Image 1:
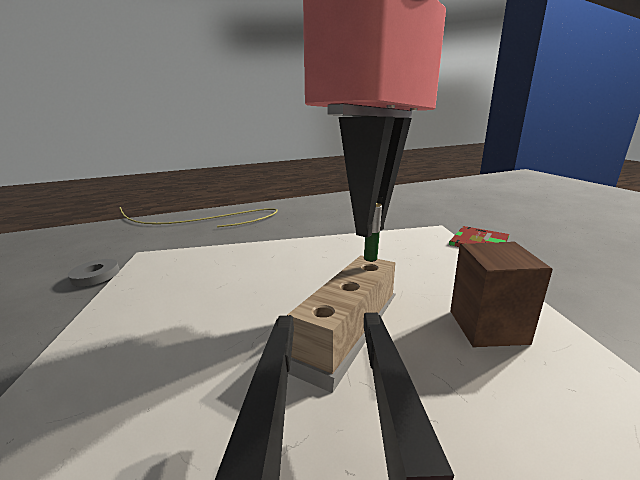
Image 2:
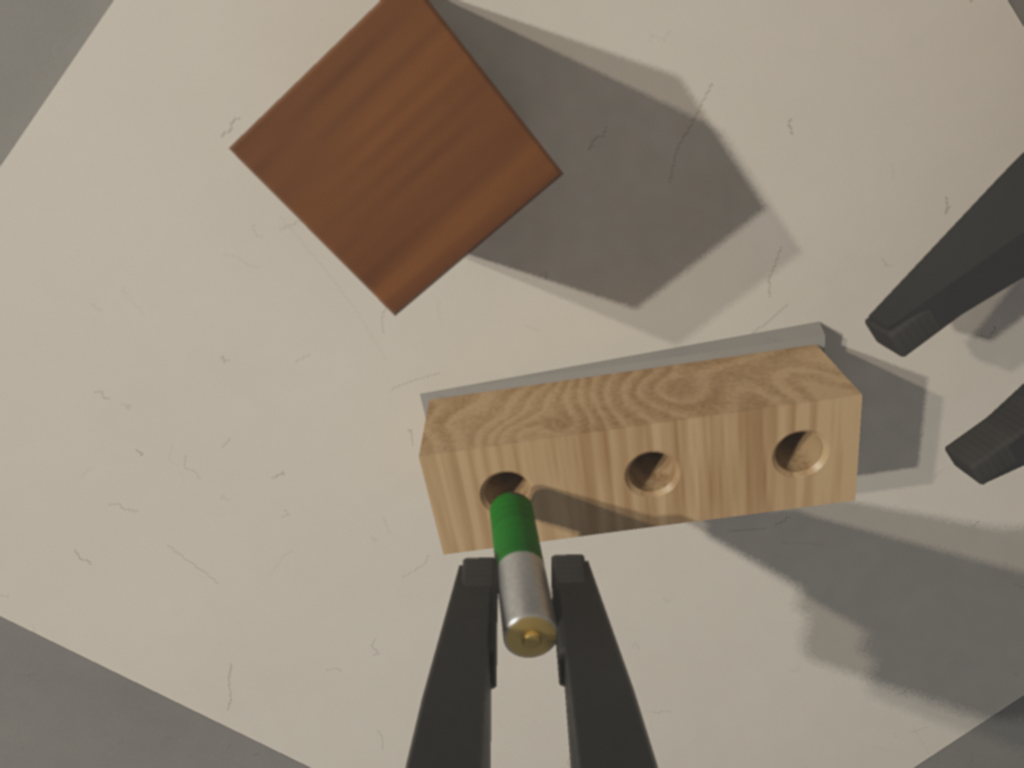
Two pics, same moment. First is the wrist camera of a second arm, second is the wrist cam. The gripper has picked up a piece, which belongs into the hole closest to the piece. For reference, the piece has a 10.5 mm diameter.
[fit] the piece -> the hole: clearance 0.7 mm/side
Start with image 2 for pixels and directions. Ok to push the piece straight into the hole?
No. Swing the piece's back end 4.5° left and 4.0° away from the camera, pivoting on its leading end. Move the piece 0.001 m left and 0.001 m away from the camera. Then slide it straight in.
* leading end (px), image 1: (370, 258)
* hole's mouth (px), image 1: (369, 267)
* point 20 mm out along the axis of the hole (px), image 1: (371, 243)
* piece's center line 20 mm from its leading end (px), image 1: (372, 235)
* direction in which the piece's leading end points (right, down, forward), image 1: [-0.01, 0.90, 0.43]
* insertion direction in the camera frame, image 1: [0.00, 0.94, 0.33]
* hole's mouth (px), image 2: (507, 494)
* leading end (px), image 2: (511, 510)
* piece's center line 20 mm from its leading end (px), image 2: (519, 560)
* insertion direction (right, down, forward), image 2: [-0.02, -0.46, 0.89]
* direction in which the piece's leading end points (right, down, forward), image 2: [-0.10, -0.39, 0.92]
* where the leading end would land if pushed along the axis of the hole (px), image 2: (510, 491)
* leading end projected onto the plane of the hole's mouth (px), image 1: (369, 267)
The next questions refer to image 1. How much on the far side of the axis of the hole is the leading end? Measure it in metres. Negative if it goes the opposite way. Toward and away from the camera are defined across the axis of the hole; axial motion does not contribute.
-0.001
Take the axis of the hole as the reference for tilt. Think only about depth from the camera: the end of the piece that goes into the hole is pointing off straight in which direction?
Away from the camera
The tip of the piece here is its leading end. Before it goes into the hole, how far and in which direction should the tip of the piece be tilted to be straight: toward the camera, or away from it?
5.9° toward the camera
